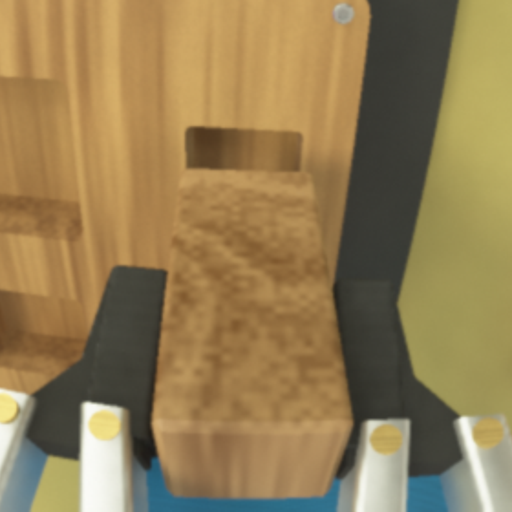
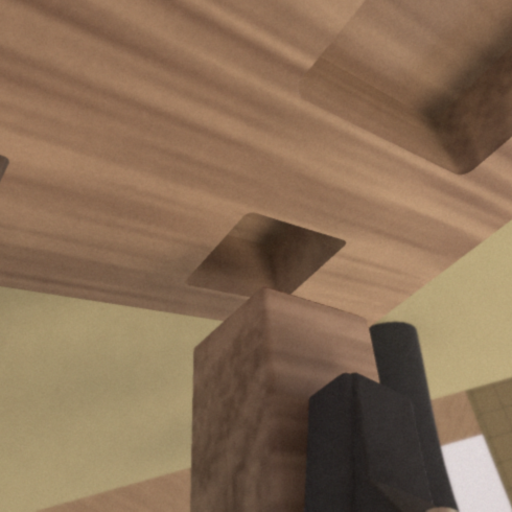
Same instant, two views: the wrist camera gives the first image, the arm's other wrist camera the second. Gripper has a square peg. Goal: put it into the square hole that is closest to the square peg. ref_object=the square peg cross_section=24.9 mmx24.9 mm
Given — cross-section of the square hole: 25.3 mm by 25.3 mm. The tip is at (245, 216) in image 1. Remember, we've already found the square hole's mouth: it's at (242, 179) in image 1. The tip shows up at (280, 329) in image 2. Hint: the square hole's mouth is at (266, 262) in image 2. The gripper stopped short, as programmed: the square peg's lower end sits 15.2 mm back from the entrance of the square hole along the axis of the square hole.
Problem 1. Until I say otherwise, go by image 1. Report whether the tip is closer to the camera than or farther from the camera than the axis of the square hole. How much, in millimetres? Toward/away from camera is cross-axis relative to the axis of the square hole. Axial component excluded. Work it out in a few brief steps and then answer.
Image 1: tip at (245, 216), square hole at (242, 179)
Image 2: tip at (280, 329), square hole at (266, 262)
Let g be the gap along the axis, d the offset away from image 1's camera, and s the offset to the right in image 1
s ≈ 1.1 mm
In image 1 it looks 7.4 mm out along the axis: 0.53 g + 0.85 d - 0.01 s = 7.4
In image 2 it looks 13.3 mm out along the axis: 0.83 g - 0.37 d + 0.42 s = 13.3
Solving: g = 15.1 mm, d = -0.7 mm
So: 0.7 mm closer
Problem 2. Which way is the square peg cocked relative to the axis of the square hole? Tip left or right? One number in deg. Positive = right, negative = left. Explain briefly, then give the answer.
Tip at (245, 216)
50 mm back along its center line: (250, 446)
If it were straight, that would be at (237, 428)
The difference has a component of 13.8 px right
At about 7.37 px/mm, that's 13.8 / 7.37 = 1.9 mm
Its rear end leans asin(1.9 / 50) = 2° that way, so its tip points left
So: -2
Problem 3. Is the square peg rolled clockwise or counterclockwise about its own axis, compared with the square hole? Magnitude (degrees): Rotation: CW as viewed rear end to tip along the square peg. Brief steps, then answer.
Across its tip, its midline runs from (188, 214) to (301, 217)
Matched to the square hole, that would run from (188, 214) to (301, 217)
So it's rolled about 0°
So: 0 degrees
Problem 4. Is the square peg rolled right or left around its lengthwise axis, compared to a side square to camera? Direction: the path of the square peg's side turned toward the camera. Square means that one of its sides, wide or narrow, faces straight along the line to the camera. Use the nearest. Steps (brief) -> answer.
Across its tip, its midline runs from (188, 214) to (301, 217)
Square to the camera, that would run from (188, 216) to (301, 216)
So it's rolled about 2° right
So: Right
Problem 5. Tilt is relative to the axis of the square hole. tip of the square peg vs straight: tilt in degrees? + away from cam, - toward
-6°
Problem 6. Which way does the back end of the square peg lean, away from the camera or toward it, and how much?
Away from the camera, 6 degrees.
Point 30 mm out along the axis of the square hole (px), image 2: (294, 399)
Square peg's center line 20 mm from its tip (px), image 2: (289, 432)
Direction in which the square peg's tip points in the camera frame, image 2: [-0.14, -0.77, 0.62]
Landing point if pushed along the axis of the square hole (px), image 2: (267, 266)
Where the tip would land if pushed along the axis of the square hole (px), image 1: (247, 176)
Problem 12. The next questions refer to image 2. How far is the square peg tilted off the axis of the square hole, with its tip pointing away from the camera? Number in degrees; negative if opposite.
2
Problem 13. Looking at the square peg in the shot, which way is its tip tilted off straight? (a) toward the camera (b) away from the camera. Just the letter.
b
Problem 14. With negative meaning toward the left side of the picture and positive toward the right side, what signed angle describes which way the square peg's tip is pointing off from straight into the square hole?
+6°
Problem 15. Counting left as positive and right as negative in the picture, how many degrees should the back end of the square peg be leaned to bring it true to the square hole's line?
-6°
